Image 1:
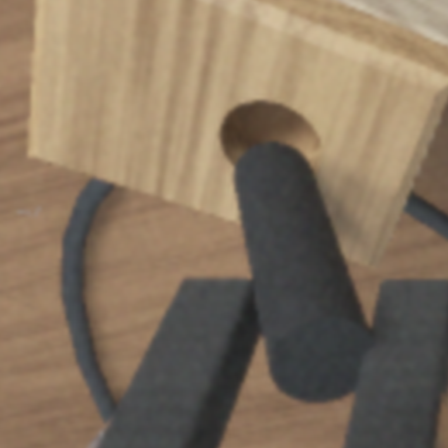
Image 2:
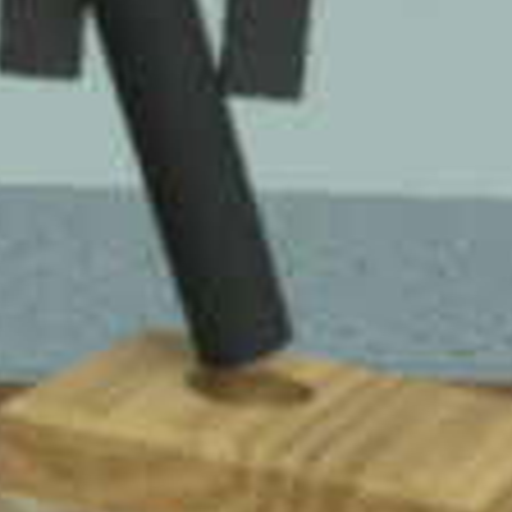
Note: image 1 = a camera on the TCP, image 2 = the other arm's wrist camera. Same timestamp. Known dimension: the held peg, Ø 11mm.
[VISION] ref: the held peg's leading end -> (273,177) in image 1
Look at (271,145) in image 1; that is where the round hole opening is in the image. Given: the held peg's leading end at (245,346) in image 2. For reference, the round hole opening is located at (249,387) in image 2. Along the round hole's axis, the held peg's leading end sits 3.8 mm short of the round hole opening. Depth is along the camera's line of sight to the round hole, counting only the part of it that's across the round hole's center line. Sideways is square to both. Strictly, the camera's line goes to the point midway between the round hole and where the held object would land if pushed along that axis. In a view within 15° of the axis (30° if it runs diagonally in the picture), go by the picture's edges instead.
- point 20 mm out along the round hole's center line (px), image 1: (234,230)
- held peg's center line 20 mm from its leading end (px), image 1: (292,246)
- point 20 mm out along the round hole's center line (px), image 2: (265,204)
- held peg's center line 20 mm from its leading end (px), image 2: (194,174)
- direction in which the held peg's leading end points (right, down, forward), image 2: [0.25, 0.82, 0.51]
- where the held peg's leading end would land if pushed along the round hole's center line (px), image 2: (242,379)
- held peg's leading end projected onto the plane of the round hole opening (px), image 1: (279,163)

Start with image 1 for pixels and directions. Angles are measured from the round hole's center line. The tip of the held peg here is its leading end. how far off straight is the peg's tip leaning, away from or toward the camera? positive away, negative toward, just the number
+16°

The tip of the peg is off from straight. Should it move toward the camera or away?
toward

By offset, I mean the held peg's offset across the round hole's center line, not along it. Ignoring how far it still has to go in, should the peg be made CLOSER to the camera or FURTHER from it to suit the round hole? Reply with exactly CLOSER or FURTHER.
CLOSER

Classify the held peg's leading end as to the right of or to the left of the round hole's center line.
right

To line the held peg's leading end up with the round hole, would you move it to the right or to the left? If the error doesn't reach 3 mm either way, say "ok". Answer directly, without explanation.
ok
